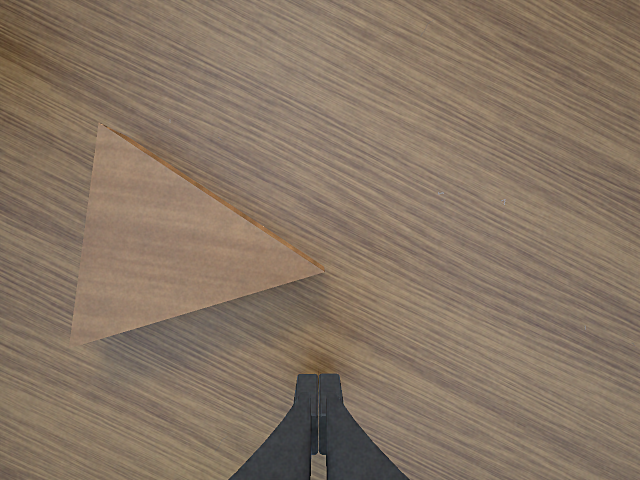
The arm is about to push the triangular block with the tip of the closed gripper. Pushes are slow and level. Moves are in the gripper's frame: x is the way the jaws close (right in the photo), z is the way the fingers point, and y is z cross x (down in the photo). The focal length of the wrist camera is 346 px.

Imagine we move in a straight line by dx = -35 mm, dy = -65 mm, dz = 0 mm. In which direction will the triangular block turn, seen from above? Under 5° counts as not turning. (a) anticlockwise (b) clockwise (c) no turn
a

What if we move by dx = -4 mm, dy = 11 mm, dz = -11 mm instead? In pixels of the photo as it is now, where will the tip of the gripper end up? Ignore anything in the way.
(306, 435)

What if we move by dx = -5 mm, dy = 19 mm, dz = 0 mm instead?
(305, 438)

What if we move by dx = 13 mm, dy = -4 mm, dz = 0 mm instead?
(352, 378)

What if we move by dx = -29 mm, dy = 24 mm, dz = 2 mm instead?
(242, 449)
